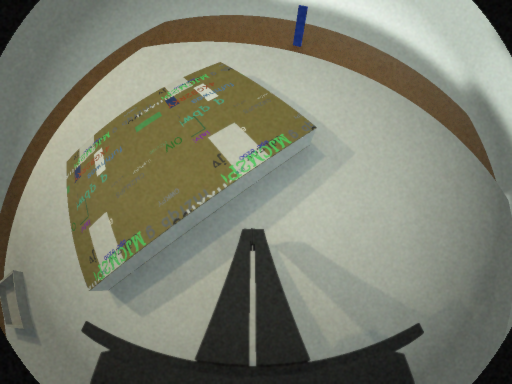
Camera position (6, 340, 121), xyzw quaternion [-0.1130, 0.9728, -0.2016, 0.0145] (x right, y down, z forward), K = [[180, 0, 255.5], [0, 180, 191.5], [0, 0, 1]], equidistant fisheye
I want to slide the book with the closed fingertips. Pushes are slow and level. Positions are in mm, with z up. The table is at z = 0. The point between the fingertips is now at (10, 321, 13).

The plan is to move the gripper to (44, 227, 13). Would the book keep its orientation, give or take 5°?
No

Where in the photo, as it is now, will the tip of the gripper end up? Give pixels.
(240, 115)

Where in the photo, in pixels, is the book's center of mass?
(160, 147)

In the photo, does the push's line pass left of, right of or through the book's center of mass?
Right of it

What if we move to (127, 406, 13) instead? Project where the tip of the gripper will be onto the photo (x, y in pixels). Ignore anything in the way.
(86, 286)

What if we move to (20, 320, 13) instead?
(237, 226)
